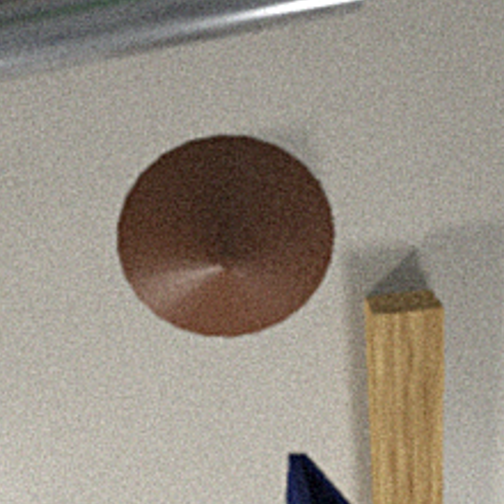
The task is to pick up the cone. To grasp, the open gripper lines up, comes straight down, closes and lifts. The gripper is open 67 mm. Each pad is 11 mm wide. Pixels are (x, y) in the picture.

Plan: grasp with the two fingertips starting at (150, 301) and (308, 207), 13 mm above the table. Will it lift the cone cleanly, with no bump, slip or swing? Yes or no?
No
